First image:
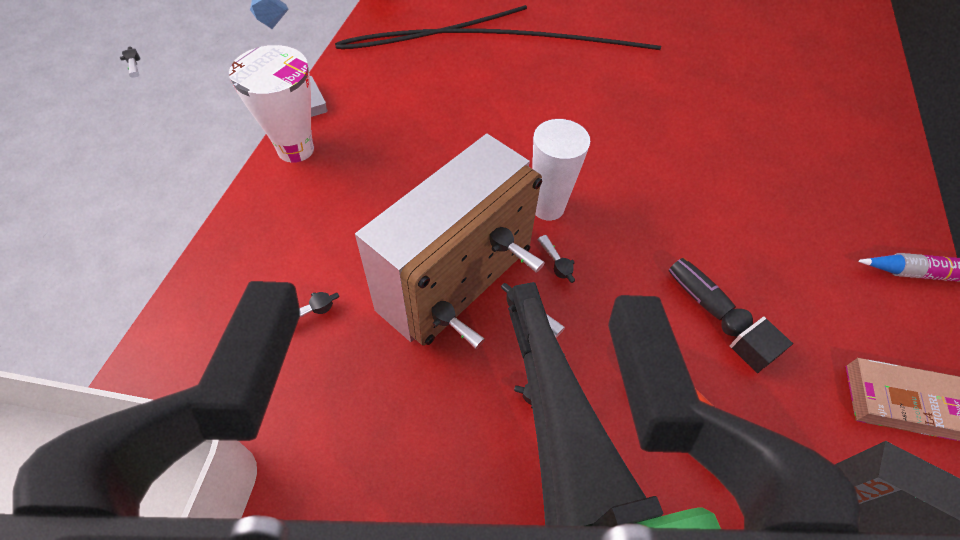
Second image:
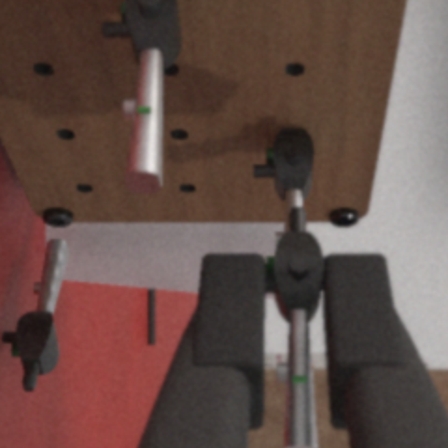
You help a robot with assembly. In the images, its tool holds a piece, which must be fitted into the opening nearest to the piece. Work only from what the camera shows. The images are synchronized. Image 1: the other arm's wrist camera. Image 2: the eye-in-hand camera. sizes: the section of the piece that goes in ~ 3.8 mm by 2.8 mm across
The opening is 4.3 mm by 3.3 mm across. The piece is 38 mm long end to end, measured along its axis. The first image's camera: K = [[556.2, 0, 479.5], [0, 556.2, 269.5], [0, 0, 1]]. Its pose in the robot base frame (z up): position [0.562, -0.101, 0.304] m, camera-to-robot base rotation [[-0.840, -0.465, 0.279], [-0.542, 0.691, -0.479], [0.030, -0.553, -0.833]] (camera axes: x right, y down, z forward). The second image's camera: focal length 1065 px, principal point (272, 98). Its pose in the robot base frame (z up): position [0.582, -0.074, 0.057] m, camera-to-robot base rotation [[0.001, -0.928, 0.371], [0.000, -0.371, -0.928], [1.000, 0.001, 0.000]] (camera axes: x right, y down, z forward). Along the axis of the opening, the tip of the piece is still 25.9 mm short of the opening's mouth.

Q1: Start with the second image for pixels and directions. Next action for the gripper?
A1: Tilt the piece's tail end 2 deg away from the viewer, pivoting on its tip. Move the piece 1.2 mm toward the viewer. Then slide it straight in.
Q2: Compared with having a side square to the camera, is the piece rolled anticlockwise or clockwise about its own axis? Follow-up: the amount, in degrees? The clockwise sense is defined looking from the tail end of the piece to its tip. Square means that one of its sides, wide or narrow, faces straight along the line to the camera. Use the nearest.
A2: Can't tell exactly from this view: somewhere between 21 deg clockwise and 16 deg anticlockwise. A closer look or another angle would help.
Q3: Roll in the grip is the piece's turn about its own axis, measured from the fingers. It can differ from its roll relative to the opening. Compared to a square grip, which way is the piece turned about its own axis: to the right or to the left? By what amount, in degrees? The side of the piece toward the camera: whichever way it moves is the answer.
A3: Can't tell exactly from this view: probably between 13 deg left and 23 deg right. I'd look again from closer, or from another side.
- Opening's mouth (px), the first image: (464, 258)
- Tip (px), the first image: (502, 284)
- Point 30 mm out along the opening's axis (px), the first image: (507, 291)
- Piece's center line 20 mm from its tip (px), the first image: (531, 309)
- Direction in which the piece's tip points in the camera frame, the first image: [-0.71, -0.60, 0.37]
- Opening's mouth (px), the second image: (295, 69)
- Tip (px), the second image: (297, 209)
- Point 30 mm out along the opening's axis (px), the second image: (296, 230)
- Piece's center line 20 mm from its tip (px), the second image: (298, 328)
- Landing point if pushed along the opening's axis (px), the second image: (295, 73)
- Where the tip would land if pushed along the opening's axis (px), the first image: (465, 256)
